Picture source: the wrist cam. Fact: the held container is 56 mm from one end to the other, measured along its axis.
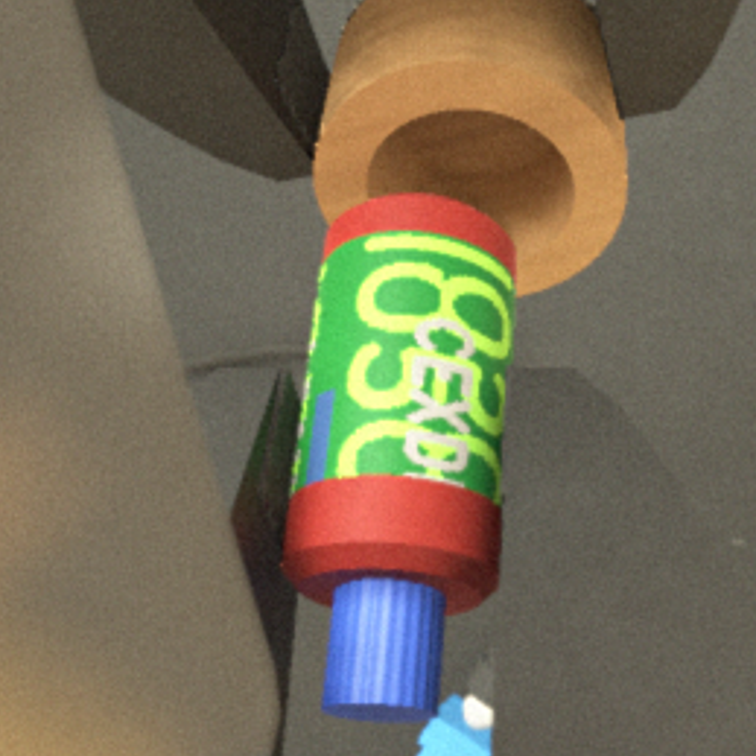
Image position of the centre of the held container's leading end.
[423, 241]
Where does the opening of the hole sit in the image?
[470, 194]
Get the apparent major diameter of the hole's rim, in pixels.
209 px
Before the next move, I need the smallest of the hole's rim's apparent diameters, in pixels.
157 px
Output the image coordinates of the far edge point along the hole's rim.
[462, 266]
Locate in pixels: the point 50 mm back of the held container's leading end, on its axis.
[386, 650]
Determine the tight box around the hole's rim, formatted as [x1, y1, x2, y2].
[366, 109, 574, 267]
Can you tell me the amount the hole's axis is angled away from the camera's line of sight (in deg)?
42.5°
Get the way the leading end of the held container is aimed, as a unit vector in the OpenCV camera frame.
[0.03, -0.91, 0.42]
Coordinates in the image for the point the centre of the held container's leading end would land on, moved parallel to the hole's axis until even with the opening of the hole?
[430, 177]
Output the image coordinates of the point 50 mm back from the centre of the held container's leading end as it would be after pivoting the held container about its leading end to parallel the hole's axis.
[381, 620]
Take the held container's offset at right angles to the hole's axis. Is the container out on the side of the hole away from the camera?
No
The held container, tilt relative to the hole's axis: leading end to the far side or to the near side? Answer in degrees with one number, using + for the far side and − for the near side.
-10.4
